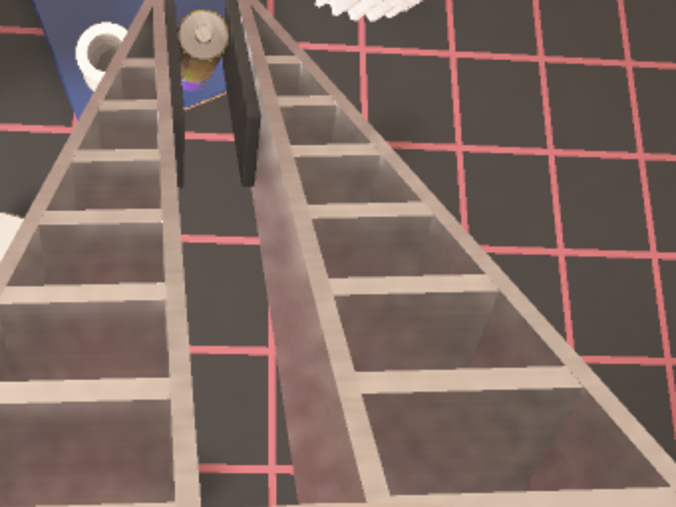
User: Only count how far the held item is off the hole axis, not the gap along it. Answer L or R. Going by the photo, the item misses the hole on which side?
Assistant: R
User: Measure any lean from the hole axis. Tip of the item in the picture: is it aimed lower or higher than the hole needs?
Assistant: lower
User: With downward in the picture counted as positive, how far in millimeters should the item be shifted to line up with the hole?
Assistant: -8 mm
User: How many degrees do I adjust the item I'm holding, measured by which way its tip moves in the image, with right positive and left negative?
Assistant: 2°
